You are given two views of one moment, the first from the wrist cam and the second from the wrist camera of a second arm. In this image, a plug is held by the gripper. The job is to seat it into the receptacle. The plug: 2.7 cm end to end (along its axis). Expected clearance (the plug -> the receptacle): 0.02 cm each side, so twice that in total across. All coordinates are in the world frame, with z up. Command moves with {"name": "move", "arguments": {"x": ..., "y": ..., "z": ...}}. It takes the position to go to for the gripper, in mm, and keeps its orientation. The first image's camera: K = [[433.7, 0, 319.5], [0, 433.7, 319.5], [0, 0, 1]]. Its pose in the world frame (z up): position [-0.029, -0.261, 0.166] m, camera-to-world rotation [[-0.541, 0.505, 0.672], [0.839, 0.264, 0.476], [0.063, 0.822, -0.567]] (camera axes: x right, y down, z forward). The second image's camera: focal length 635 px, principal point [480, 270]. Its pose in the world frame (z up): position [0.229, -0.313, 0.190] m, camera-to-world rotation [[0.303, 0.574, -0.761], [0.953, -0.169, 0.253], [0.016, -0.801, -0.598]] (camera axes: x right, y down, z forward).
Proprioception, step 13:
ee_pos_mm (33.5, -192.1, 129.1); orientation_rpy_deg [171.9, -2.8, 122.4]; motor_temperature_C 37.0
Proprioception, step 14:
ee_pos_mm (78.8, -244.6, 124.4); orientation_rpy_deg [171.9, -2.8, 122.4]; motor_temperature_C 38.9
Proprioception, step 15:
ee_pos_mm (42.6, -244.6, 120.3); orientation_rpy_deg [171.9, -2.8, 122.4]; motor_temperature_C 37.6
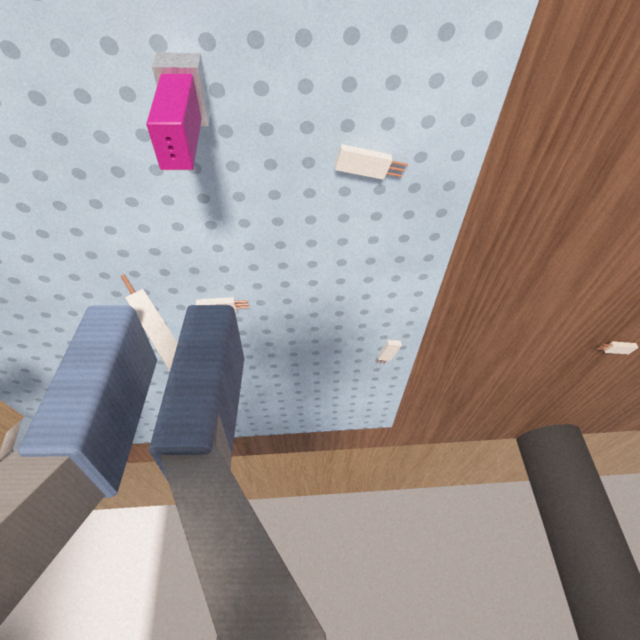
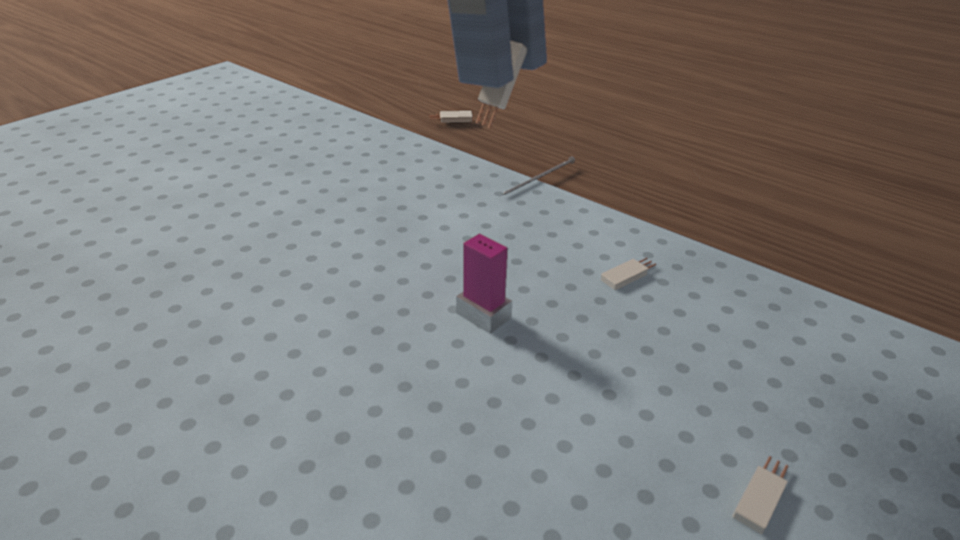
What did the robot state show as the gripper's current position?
(42.6, -244.6, 120.3)
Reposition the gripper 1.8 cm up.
{"name": "move", "arguments": {"x": 42.6, "y": -244.6, "z": 138.3}}
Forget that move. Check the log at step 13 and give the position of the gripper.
(33.5, -192.1, 129.1)
